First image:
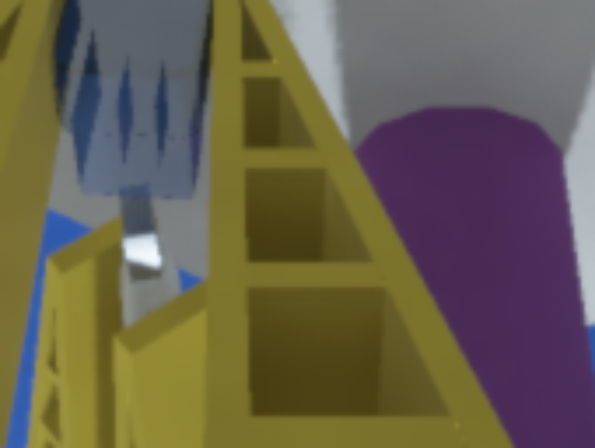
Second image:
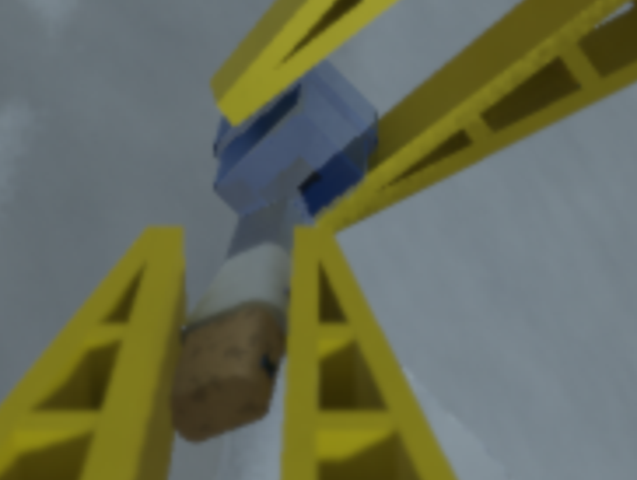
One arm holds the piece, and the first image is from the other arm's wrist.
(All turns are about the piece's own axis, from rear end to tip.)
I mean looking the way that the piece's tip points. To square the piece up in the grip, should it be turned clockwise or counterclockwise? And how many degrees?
clockwise, 31°
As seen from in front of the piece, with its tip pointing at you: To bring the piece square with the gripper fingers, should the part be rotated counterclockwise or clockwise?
counterclockwise
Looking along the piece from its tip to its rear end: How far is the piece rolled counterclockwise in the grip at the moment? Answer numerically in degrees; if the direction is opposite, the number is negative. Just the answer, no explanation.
-31
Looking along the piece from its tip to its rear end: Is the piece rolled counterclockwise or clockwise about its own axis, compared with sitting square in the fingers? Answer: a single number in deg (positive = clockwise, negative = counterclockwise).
31
